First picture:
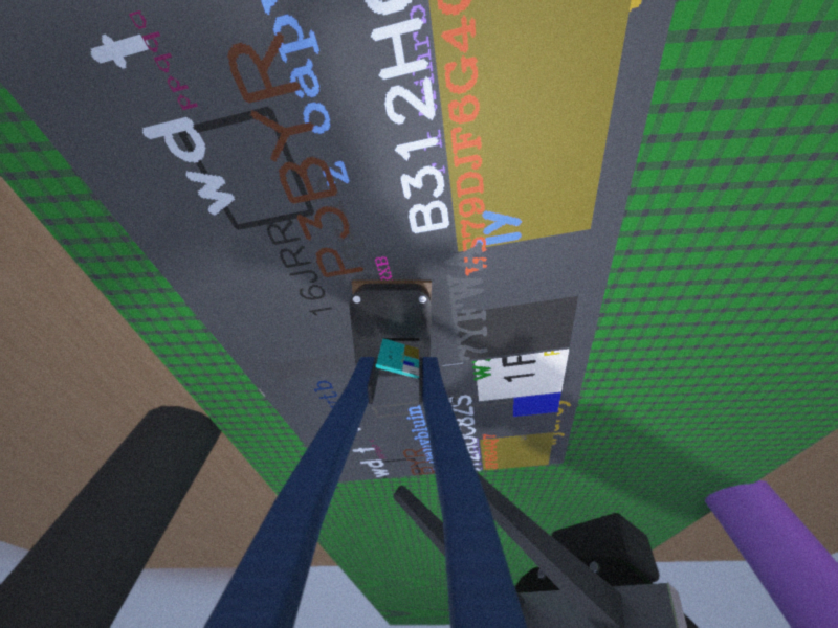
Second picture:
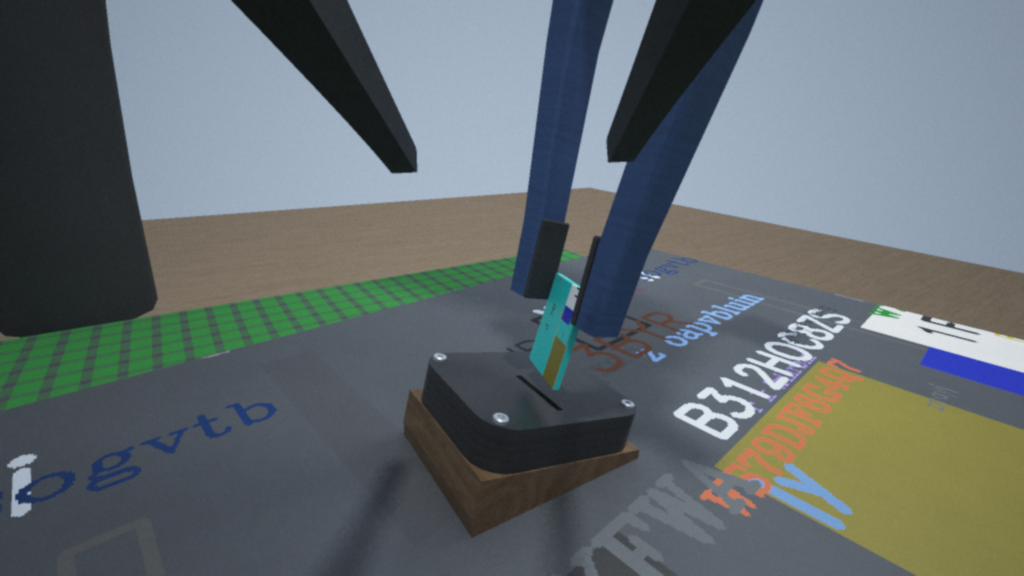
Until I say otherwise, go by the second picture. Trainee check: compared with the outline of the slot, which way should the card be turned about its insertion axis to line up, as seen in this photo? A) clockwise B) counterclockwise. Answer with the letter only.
B

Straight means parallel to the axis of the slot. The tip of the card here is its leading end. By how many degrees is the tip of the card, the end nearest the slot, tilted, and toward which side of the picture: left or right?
3° to the left

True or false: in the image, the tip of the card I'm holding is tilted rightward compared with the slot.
False

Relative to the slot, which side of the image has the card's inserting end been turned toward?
Left

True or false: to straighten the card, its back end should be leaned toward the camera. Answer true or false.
true

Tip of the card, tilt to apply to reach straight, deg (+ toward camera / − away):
-2°

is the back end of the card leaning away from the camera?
yes

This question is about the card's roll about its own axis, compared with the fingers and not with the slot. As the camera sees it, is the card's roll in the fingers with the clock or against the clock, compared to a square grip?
with the clock

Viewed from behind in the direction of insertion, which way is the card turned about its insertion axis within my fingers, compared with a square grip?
Clockwise
